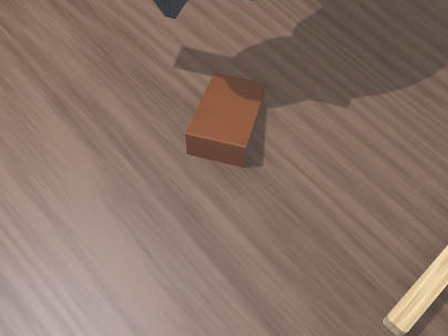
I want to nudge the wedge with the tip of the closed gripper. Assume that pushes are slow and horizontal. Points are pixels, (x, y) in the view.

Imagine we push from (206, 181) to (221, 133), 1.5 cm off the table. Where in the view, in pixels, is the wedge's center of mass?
(224, 123)

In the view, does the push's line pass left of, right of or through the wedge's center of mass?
Through it

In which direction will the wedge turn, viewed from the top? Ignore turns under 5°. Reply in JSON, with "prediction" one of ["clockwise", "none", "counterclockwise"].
{"prediction": "none"}
